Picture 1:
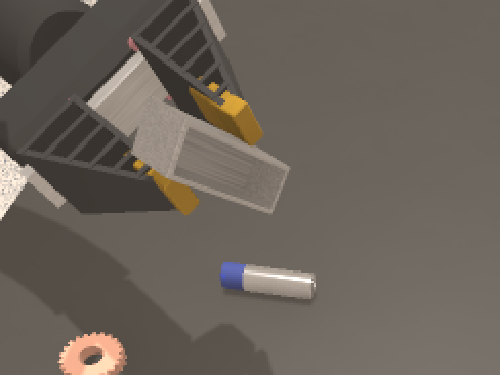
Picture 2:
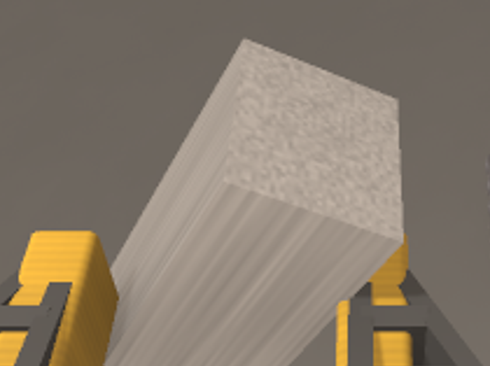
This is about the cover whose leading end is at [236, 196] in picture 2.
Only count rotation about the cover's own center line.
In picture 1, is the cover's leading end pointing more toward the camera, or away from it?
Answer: Toward
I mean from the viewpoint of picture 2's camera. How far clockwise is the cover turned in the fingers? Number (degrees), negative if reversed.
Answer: 29
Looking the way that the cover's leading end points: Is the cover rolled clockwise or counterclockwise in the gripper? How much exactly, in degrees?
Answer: Clockwise, 29 degrees
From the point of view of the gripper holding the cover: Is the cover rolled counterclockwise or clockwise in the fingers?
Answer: Clockwise
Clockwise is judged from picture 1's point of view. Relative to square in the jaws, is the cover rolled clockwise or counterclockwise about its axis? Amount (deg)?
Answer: Counterclockwise, 29 degrees
